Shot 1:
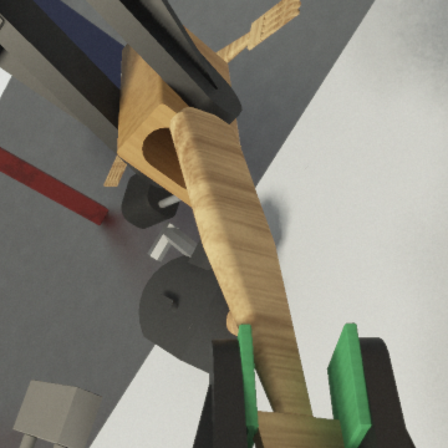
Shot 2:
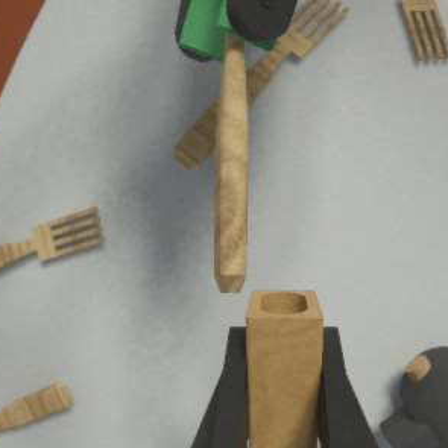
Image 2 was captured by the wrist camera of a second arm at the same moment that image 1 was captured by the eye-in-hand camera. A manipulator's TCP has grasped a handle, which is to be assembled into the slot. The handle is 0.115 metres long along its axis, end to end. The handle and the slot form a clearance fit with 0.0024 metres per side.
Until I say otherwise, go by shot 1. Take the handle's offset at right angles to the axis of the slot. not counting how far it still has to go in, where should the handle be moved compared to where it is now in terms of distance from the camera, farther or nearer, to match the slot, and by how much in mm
farther, 13 mm

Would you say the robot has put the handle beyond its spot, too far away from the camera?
No

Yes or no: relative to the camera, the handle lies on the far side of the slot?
No

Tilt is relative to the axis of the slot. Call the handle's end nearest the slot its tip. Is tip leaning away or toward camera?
toward

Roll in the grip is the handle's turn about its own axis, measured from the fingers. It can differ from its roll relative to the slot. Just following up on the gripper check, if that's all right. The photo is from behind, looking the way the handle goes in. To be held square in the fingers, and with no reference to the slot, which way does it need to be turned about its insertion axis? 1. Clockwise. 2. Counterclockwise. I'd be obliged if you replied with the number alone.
2

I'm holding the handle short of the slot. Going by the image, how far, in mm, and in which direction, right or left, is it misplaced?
5 mm, right

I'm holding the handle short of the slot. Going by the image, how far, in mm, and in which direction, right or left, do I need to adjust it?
5 mm, left

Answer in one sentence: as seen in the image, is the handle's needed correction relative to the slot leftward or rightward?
Its needed correction is leftward.

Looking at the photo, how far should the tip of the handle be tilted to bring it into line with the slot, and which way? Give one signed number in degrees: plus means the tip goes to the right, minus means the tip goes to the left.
9°

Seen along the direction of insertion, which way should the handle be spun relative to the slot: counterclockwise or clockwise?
It should be spun clockwise.
